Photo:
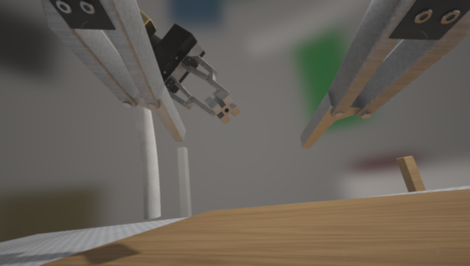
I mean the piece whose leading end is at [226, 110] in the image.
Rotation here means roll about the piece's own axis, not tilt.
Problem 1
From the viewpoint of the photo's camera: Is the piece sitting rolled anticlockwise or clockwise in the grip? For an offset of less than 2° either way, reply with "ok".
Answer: clockwise
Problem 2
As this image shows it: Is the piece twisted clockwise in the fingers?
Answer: yes
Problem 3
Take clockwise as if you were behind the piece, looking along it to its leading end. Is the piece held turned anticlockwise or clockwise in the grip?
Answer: anticlockwise
